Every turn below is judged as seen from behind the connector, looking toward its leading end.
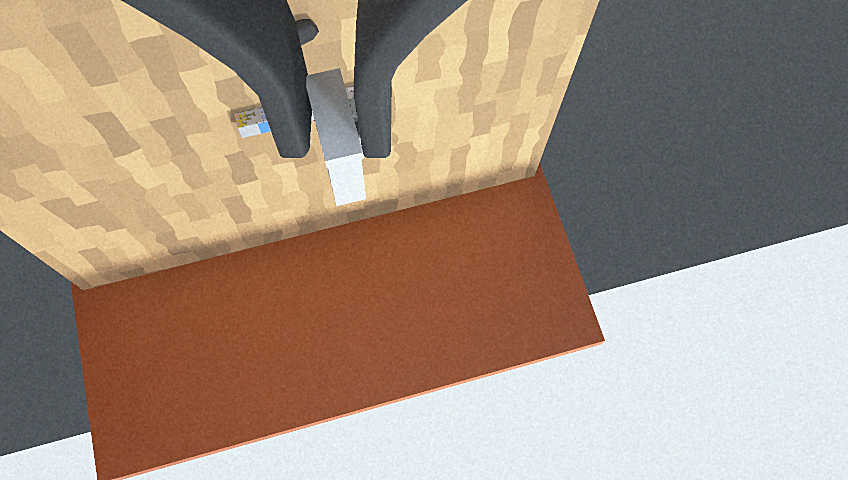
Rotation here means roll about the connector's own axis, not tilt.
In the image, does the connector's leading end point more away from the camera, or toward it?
Away
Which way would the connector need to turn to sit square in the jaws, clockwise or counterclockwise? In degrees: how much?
Clockwise, 15.3°
